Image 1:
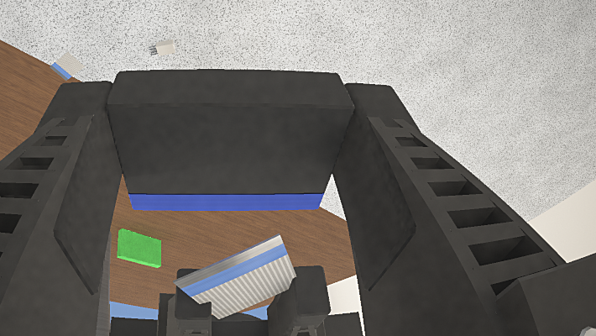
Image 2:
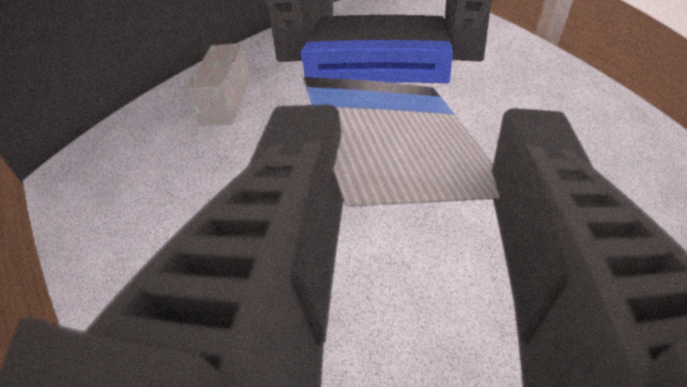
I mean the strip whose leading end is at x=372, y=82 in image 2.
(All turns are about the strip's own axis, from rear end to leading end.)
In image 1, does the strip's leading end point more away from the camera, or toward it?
toward
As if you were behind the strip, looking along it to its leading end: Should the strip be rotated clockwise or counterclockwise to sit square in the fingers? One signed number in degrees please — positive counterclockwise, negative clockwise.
17
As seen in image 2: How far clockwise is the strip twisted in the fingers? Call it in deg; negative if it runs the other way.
17
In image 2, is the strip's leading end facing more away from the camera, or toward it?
away
